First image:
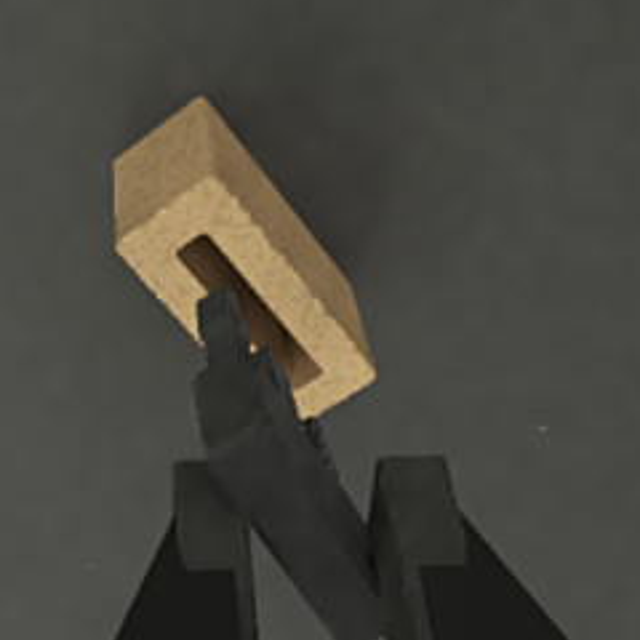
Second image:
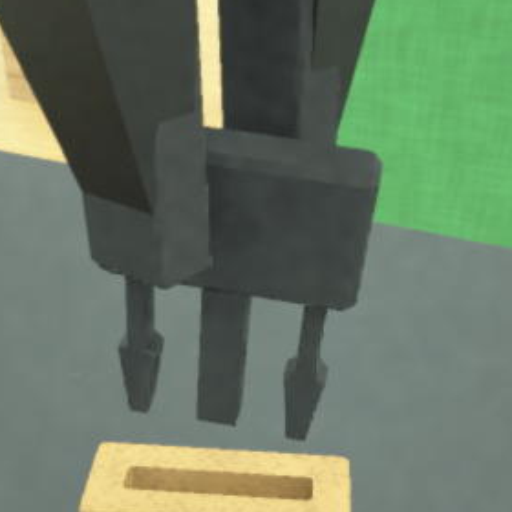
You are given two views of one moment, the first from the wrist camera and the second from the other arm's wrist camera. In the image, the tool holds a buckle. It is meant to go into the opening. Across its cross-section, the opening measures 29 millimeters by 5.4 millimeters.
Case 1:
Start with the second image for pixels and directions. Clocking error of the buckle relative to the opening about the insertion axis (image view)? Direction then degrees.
CW 6 deg

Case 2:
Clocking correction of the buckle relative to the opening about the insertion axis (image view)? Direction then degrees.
CCW 6 deg

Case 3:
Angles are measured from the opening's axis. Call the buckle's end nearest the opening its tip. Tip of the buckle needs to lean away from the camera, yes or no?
No

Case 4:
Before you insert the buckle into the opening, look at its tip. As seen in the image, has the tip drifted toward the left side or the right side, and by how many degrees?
The left side, 3 degrees

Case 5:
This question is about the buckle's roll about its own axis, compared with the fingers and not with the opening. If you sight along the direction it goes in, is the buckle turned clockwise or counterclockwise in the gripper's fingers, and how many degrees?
Counterclockwise, 32 degrees
